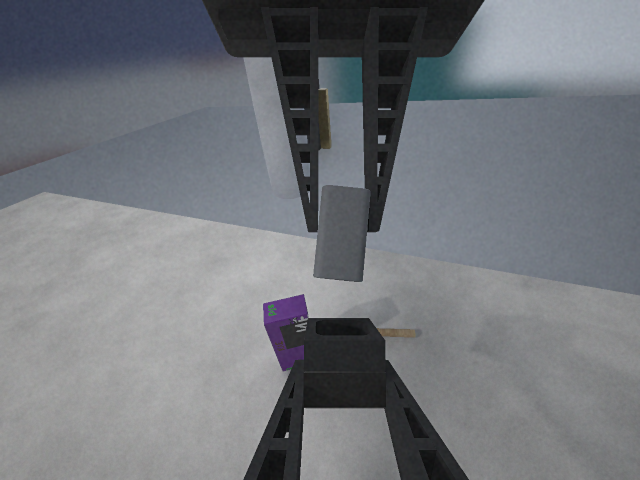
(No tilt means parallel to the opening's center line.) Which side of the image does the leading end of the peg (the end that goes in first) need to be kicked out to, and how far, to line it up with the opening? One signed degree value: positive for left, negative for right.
-6°

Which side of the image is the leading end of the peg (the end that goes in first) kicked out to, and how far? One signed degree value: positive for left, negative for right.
6°

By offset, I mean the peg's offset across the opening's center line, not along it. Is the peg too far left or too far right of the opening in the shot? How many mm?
Left, 1.8 mm

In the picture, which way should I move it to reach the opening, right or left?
right

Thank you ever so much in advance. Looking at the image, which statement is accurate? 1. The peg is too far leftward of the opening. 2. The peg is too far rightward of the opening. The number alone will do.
1

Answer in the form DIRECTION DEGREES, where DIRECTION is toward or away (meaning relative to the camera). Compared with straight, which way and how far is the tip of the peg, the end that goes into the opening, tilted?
toward 2

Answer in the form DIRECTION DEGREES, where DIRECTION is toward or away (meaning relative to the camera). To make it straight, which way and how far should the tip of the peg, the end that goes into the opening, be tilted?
away 2
